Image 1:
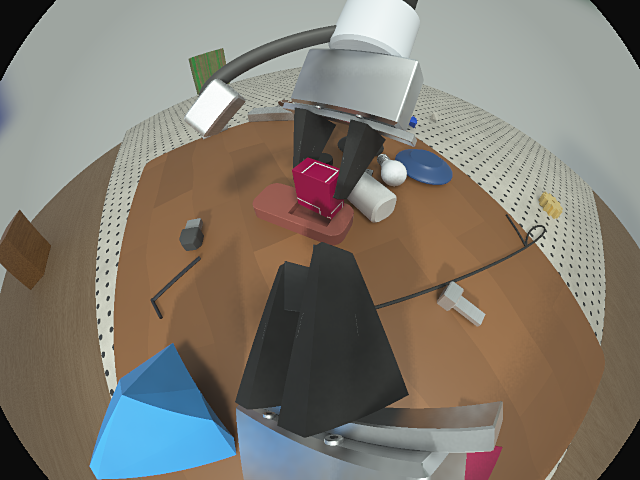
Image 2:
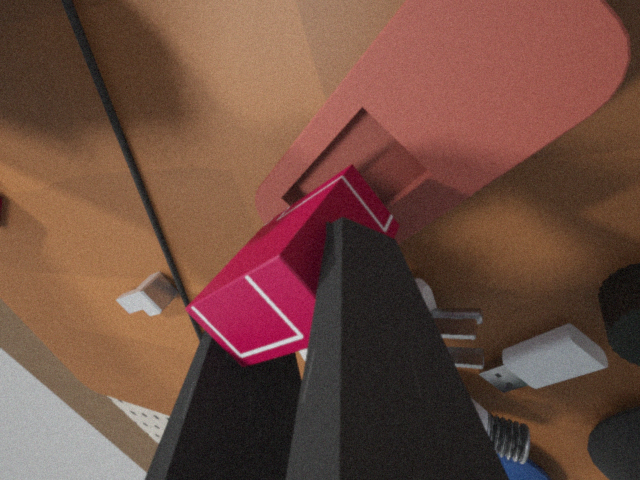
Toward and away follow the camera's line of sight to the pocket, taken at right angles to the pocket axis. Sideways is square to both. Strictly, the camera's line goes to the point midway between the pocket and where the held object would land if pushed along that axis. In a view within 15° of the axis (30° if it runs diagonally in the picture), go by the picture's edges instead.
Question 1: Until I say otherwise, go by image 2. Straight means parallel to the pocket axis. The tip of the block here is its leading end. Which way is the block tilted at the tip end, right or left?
Right

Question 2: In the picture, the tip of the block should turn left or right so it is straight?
left

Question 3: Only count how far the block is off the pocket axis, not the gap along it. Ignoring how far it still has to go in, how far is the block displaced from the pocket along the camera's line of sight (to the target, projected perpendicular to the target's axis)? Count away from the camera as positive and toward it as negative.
+7 mm

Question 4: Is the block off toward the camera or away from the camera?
away from the camera

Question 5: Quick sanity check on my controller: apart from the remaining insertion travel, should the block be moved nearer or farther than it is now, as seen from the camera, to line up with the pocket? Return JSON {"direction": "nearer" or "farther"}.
{"direction": "nearer"}

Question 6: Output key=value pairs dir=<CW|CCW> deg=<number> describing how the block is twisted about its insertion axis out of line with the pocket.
dir=CW deg=9.2

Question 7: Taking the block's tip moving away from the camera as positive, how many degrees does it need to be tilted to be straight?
-1.8°

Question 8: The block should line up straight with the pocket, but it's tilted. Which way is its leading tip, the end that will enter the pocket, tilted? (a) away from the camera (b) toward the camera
a

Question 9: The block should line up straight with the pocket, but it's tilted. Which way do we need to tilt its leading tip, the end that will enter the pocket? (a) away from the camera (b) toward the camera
b
